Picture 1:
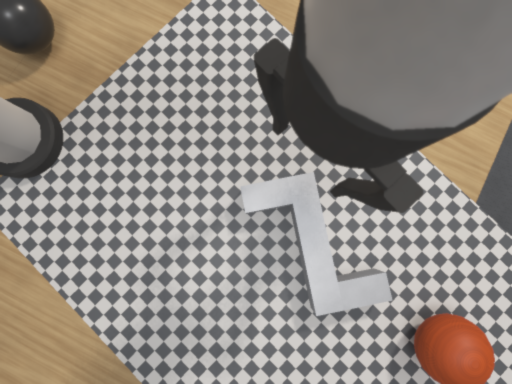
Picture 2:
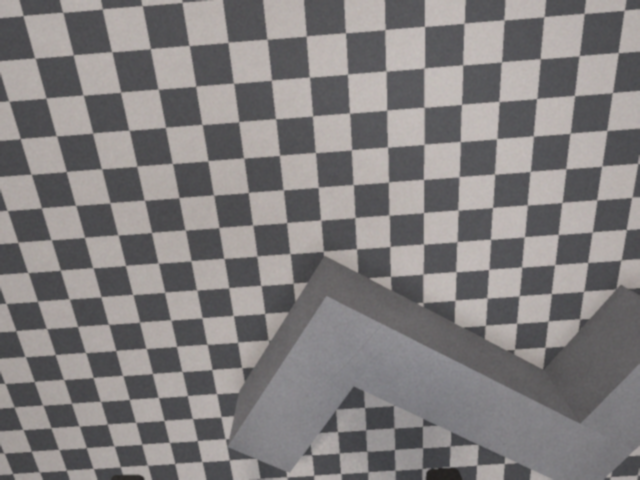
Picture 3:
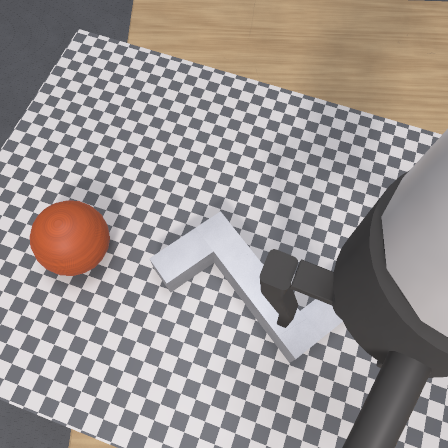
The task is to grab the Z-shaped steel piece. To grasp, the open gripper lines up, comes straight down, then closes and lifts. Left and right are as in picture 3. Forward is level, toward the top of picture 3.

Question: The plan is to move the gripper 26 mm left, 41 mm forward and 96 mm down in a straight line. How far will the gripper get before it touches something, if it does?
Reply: About 78 mm
